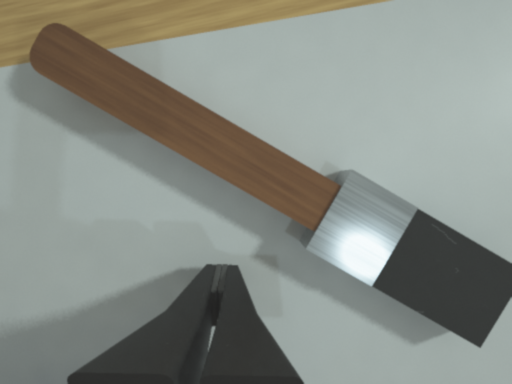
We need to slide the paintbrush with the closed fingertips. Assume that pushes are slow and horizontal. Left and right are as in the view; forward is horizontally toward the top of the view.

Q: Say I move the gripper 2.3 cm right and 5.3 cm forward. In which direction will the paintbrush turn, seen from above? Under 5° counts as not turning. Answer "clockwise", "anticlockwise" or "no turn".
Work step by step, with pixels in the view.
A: The push goes from (222, 280) to (284, 136).
In the view, it goes mostly up.
The center of mass is at (302, 195).
The push's line passes left of the center of mass.
Pushing up, left of the center of mass, turns it clockwise.
Answer: clockwise

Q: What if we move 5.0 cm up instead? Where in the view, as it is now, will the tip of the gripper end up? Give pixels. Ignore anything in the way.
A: (193, 375)
